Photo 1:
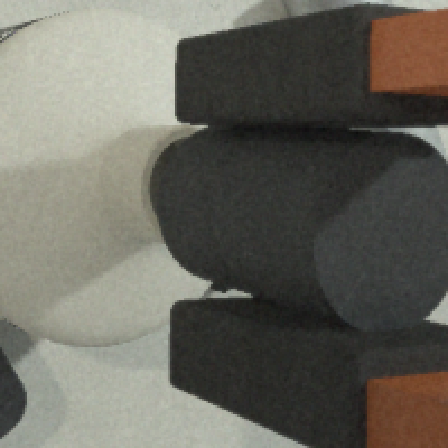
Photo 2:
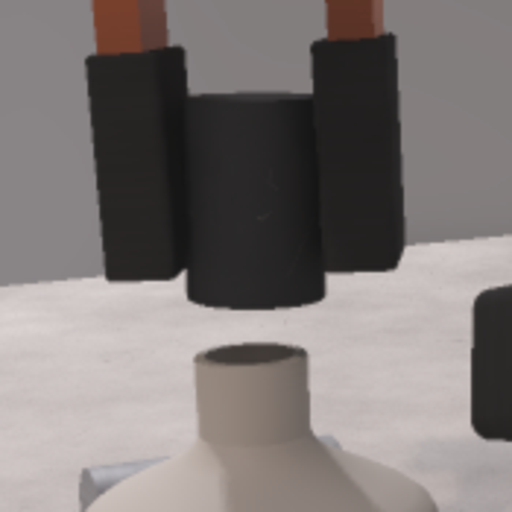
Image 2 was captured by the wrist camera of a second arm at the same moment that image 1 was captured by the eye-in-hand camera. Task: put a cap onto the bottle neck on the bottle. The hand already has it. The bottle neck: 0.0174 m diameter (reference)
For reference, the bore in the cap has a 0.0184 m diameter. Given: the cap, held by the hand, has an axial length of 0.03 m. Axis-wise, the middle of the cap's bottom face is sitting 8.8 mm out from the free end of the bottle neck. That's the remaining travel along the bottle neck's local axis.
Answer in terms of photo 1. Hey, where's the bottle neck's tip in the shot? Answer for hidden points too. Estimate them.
(193, 187)
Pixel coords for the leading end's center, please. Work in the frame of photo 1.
(224, 201)
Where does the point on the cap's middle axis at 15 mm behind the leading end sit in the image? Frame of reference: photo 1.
(299, 215)
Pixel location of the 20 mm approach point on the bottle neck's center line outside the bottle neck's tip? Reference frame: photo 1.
(283, 197)
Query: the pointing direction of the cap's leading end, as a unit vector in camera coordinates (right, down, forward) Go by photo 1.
[-0.44, -0.02, 0.90]
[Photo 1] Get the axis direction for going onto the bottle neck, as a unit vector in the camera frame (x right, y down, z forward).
[-0.43, 0.01, 0.90]
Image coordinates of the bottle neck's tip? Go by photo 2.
(250, 353)
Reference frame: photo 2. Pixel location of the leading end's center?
(256, 297)
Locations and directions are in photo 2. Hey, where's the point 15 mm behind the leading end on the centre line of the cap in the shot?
(255, 197)
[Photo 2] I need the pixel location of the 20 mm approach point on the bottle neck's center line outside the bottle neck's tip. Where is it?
(244, 222)
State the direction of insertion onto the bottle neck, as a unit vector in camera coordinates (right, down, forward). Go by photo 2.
[0.04, 0.97, 0.25]
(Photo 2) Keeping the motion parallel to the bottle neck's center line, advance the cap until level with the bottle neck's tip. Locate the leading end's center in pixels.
(259, 354)
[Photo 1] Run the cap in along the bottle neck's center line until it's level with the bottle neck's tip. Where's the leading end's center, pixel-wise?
(188, 197)
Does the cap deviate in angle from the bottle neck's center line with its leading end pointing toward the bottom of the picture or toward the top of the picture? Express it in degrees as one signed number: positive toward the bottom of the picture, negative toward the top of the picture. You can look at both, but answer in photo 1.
-2
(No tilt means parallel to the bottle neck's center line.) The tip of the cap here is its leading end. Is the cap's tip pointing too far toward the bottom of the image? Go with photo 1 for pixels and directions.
No
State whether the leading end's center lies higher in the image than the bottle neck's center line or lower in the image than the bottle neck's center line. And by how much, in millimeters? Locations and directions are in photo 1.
1.5 mm lower
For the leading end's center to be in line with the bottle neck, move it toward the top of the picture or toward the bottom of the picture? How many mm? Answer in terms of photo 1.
1.5 mm up
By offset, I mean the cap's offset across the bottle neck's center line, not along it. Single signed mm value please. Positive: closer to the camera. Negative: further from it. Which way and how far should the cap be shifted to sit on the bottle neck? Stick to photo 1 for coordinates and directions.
-0.6
